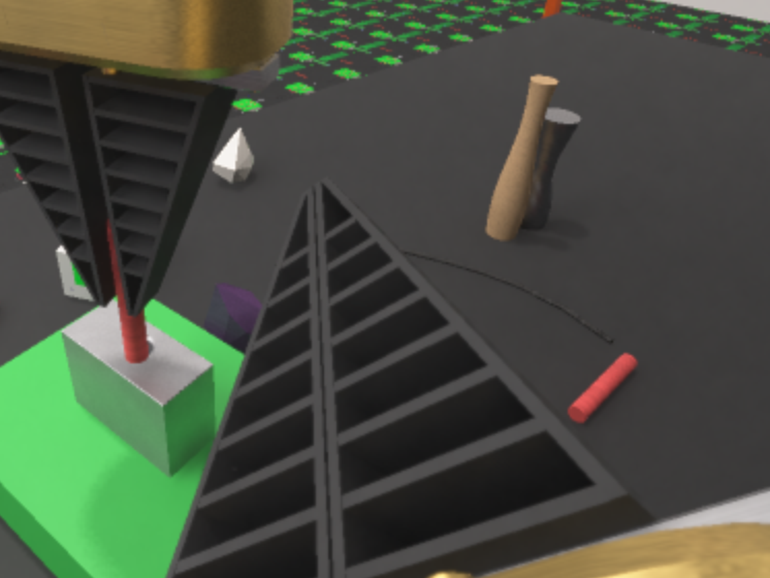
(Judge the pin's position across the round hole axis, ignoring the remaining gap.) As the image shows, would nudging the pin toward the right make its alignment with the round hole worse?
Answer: No

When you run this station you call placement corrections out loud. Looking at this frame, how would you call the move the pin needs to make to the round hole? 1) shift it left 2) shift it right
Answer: 2

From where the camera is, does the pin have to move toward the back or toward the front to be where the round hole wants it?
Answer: back

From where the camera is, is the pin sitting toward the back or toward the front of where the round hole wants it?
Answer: front
